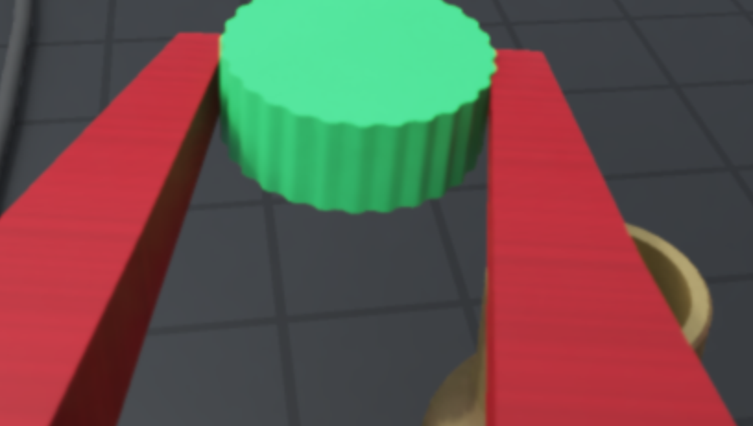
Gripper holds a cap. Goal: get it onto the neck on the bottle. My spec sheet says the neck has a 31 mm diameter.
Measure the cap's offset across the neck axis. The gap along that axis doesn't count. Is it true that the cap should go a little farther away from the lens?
No
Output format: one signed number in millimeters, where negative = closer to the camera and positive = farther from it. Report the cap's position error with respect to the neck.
14.2
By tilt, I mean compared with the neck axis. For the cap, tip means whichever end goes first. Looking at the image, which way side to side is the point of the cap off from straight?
Left
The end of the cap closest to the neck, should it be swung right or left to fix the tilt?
It should be swung right.
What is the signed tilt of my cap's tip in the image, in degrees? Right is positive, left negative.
-3°
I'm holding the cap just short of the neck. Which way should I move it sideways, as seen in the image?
Right.
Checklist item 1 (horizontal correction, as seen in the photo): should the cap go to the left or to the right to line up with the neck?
Right
